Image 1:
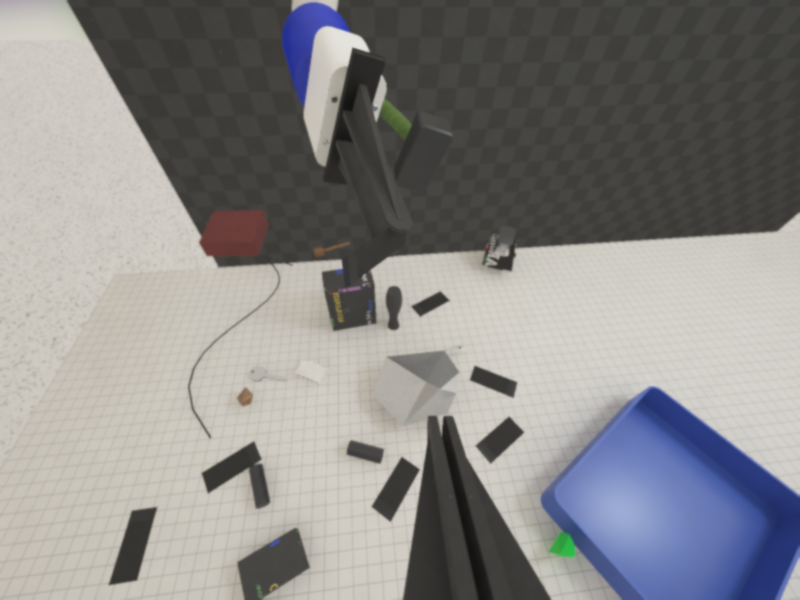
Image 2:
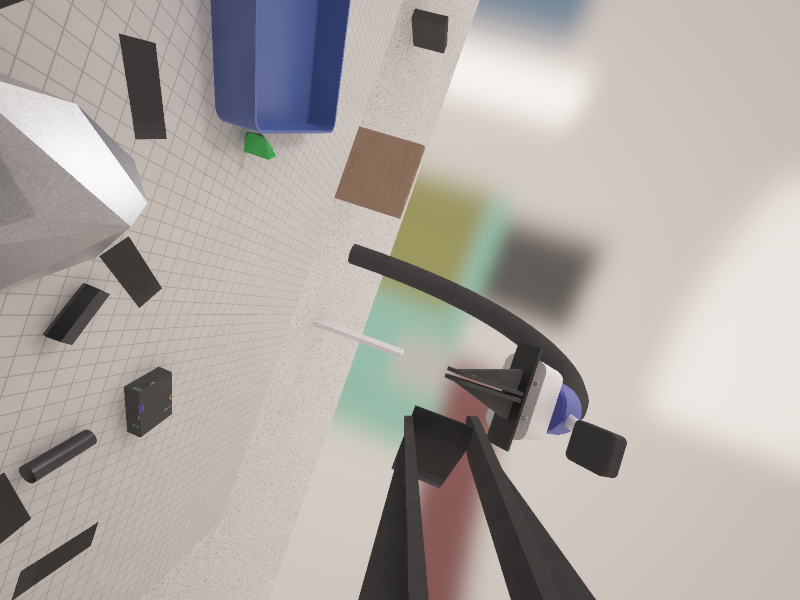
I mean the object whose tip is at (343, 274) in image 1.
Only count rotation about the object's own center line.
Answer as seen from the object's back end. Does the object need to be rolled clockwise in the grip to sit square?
no
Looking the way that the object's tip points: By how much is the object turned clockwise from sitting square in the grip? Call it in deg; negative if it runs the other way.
+18
